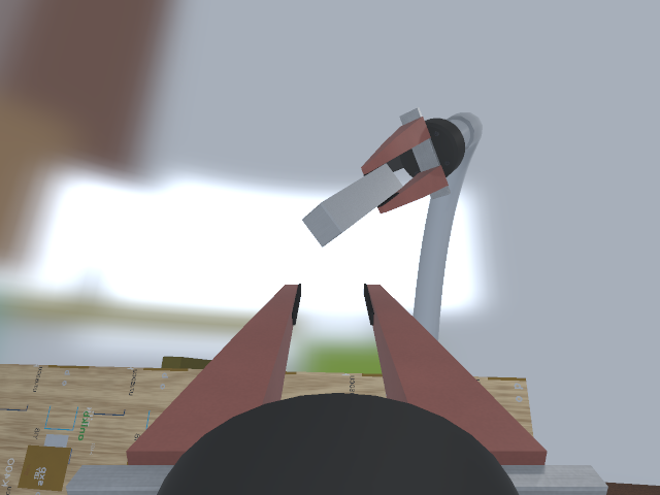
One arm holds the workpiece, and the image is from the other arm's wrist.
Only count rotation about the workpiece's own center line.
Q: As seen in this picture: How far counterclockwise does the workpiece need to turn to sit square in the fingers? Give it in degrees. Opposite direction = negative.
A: -16

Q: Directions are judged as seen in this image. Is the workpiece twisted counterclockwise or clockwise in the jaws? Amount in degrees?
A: Counterclockwise, 16°

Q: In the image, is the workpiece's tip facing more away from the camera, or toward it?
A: Toward
